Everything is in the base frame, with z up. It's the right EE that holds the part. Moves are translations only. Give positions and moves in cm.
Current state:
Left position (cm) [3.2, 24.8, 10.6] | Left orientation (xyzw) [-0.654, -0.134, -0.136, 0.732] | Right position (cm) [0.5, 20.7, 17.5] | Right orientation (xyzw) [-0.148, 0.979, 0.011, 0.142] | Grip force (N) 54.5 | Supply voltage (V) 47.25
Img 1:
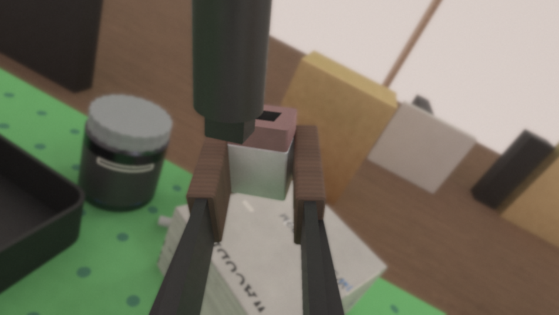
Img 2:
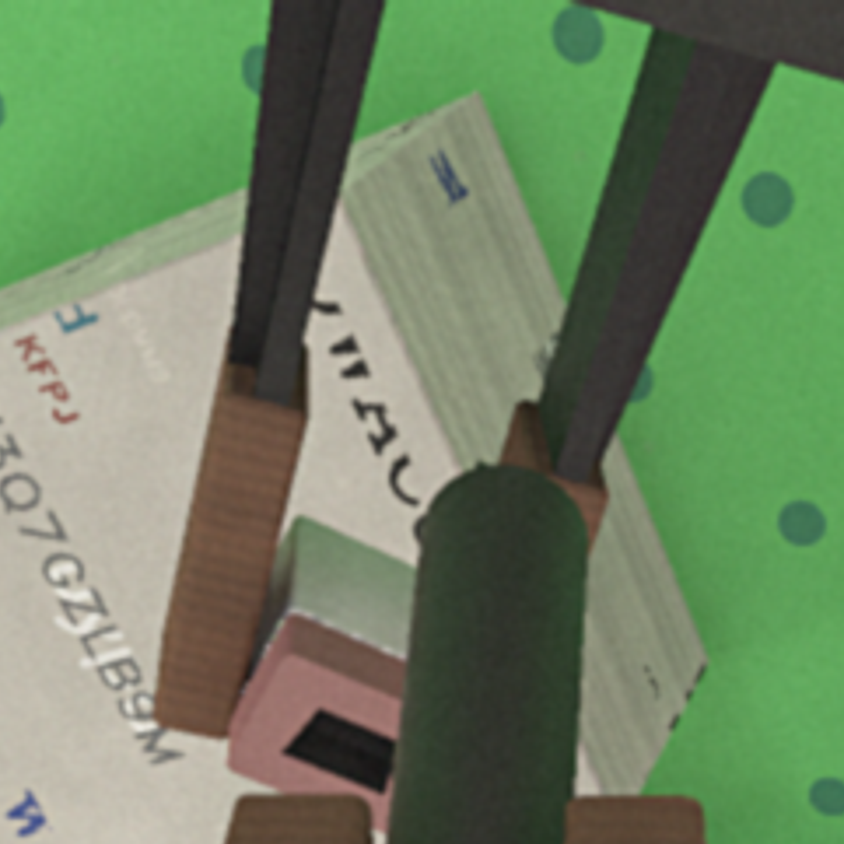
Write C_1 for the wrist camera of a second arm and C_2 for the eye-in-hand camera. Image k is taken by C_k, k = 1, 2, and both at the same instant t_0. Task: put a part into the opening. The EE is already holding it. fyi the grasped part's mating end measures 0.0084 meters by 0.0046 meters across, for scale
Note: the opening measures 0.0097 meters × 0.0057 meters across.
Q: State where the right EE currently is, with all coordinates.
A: [0.5, 20.7, 17.5]
